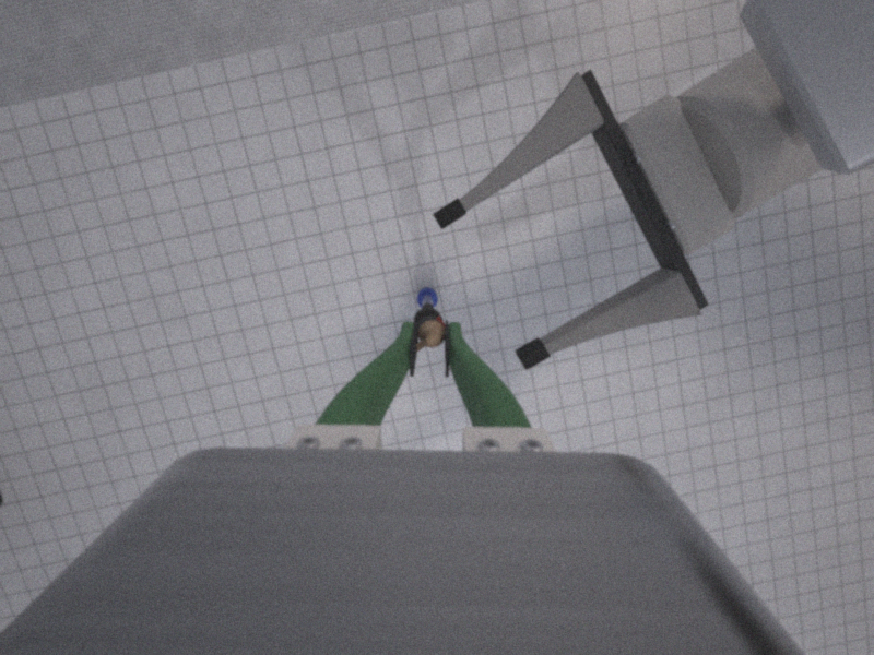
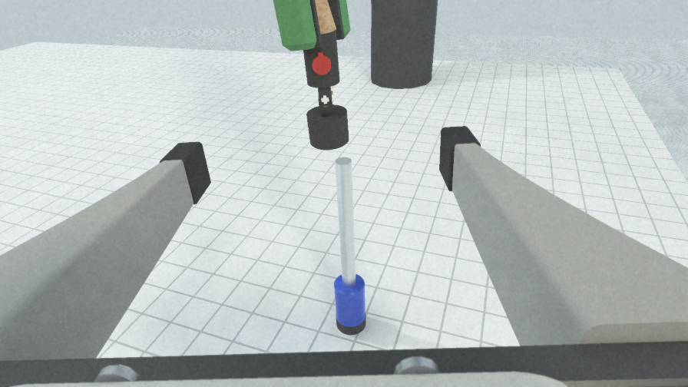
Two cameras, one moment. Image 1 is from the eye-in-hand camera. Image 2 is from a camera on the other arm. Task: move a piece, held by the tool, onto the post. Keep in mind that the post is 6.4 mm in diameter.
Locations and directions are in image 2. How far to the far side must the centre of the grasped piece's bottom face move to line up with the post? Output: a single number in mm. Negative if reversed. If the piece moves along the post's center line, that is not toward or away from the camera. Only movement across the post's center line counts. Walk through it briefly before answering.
Leading end at (329,141), post at (343,160)
Gap along the axis ≈ 7.1 mm
Pushed straight on, it lands at (330,157)
Its miss has a component of 4.0 px to the far side
Scale that way ≈ 1.2 px/mm
Offset = 4.0 / 1.2 = 3.3 mm
Answer: -3.3
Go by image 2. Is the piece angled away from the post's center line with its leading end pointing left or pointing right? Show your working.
Leading end at (329,141)
30 mm back along its center line: (321,62)
If it were straight, that would be at (324,61)
The difference has a component of 2.7 px left
At about 2.93 px/mm, that's 2.7 / 2.93 = 0.9 mm
Its rear end leans asin(0.9 / 30) = 2° that way, so its leading end points right
Answer: Right
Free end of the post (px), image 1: (427,308)
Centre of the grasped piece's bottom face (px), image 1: (427,321)
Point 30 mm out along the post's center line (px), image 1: (427,315)
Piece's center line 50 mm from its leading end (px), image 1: (433,337)
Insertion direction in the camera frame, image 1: [-0.02, -0.14, 0.99]
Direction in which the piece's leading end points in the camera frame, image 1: [-0.07, -0.15, 0.99]
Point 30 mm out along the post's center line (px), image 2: (339,83)
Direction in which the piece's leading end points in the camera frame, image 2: [0.08, 0.83, 0.56]
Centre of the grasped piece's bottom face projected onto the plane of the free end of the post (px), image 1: (427,319)
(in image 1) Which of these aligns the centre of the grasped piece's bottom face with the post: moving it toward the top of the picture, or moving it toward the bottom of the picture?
Up
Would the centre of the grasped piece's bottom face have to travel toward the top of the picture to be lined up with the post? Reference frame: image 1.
Yes
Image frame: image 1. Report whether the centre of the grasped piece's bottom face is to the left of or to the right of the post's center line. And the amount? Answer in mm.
0.0 mm
